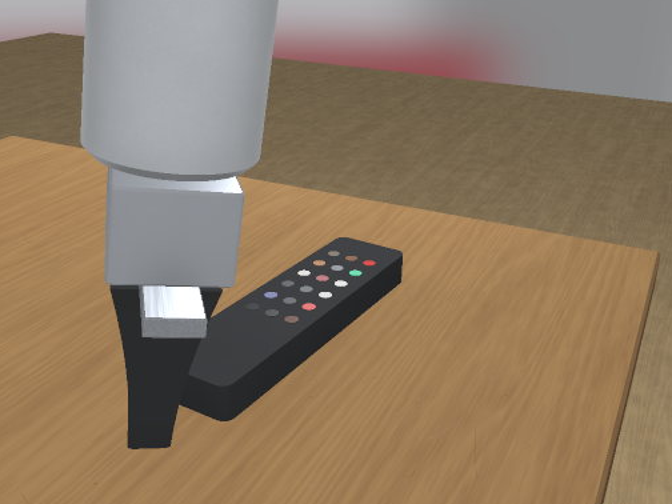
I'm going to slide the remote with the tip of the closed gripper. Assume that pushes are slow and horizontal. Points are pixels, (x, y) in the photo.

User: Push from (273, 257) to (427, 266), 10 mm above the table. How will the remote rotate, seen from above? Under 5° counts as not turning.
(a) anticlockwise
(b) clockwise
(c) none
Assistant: b
